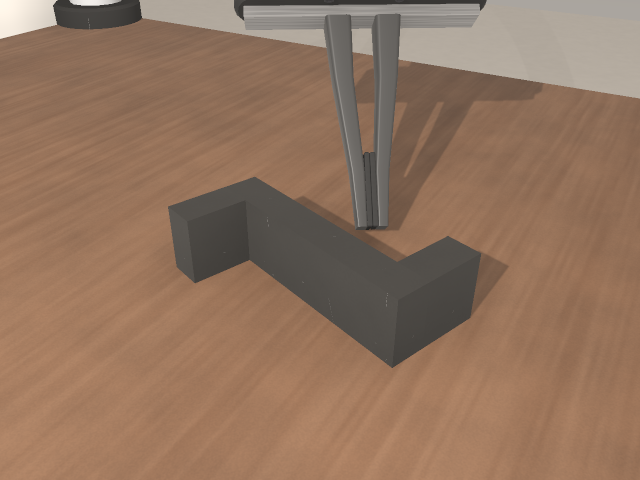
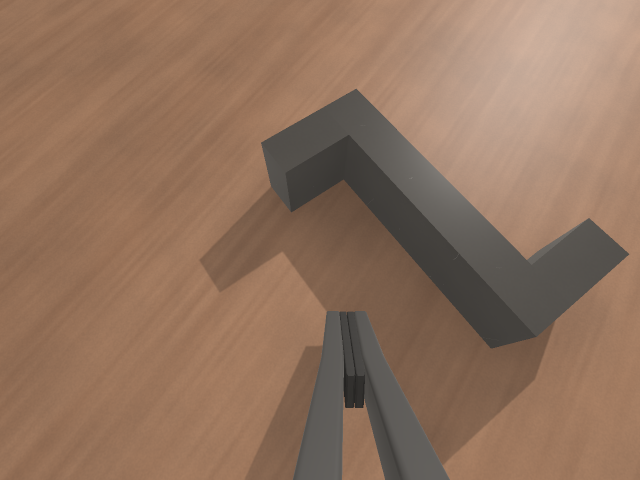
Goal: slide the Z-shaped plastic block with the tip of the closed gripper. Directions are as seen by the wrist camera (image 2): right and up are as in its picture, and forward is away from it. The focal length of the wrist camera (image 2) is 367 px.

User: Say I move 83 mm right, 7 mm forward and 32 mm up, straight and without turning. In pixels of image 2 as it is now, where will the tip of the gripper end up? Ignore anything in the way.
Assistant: [558, 238]

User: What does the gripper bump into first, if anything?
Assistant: The Z-shaped plastic block
